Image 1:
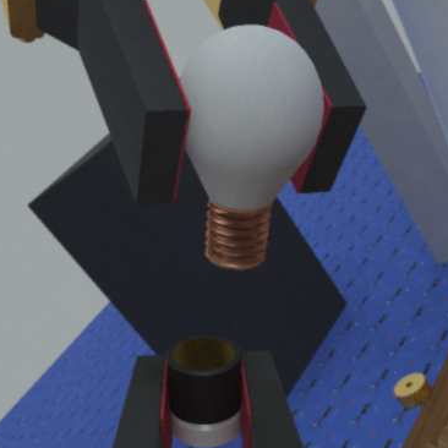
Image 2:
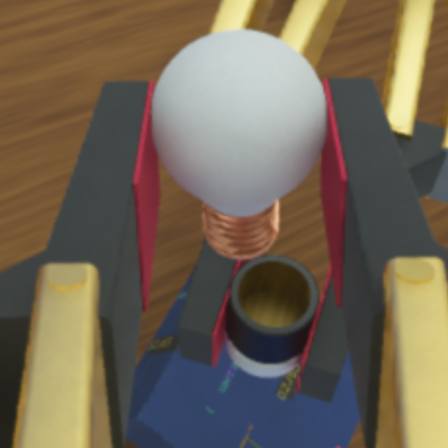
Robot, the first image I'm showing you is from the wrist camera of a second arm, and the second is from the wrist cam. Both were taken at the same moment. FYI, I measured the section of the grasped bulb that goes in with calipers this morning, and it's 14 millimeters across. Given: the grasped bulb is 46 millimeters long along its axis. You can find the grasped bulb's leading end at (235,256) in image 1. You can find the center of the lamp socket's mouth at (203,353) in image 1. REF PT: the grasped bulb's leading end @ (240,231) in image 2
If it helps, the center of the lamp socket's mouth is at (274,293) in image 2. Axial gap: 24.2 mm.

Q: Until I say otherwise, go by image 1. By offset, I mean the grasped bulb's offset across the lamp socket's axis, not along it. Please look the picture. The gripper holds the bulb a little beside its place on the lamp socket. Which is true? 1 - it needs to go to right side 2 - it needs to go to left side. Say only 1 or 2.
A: 2
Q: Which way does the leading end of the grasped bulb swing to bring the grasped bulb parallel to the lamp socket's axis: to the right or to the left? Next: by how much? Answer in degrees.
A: 5° right
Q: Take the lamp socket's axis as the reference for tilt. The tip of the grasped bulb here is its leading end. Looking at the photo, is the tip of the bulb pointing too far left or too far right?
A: It's pointing too far left.
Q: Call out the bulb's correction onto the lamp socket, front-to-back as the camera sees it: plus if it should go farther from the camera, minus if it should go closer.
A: -2.1 mm
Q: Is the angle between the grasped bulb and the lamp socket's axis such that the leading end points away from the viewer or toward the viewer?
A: Away
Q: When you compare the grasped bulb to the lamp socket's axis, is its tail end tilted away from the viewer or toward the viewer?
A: Toward
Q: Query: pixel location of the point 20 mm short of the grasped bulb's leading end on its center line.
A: (243,168)
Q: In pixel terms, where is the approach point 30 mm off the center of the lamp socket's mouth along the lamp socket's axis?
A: (198,235)
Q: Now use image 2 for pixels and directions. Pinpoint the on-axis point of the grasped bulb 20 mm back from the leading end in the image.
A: (239,163)
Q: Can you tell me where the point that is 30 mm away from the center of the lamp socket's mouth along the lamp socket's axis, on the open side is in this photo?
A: (287,219)
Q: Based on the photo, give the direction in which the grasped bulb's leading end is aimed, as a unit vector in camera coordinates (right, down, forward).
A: [0.00, 0.63, 0.78]
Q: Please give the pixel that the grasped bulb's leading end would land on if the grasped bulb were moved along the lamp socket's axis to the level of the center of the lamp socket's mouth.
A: (234,290)
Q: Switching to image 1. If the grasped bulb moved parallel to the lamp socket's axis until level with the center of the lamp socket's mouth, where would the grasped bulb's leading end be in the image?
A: (235,348)
